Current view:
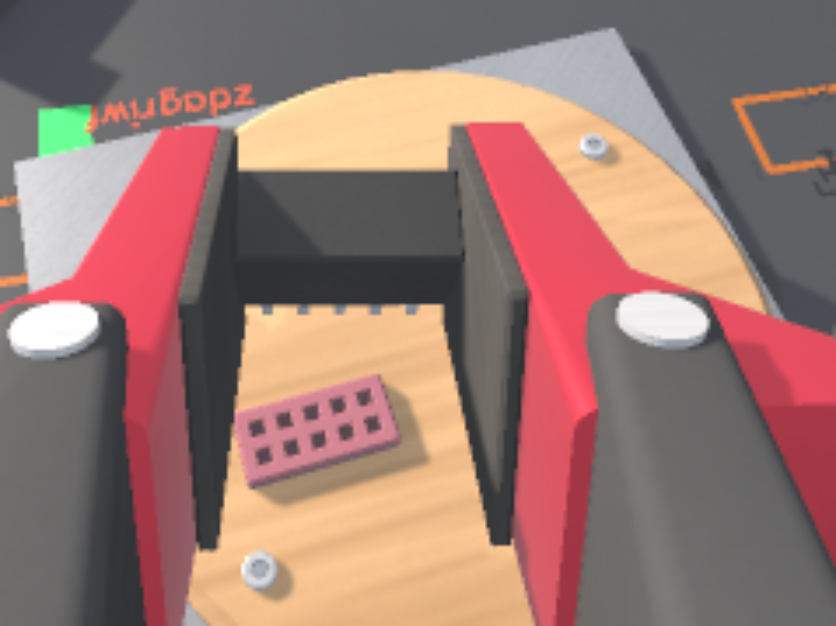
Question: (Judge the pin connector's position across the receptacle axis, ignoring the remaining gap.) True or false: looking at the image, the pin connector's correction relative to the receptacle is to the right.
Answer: False
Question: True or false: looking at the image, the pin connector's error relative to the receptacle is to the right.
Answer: True
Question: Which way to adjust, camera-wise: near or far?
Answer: Near.
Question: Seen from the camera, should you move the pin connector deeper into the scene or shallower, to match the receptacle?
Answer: Shallower
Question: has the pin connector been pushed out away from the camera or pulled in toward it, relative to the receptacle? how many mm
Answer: pushed out away from the camera, 3.2 mm
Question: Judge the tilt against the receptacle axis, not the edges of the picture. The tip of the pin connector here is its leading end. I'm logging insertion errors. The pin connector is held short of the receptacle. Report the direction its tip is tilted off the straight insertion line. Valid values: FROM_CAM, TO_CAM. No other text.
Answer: FROM_CAM
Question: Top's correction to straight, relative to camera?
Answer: 6° away from the camera.
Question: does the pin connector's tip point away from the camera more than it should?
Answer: yes
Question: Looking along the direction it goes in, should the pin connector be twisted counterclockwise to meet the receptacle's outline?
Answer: Yes.
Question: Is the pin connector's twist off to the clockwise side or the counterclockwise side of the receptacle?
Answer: clockwise
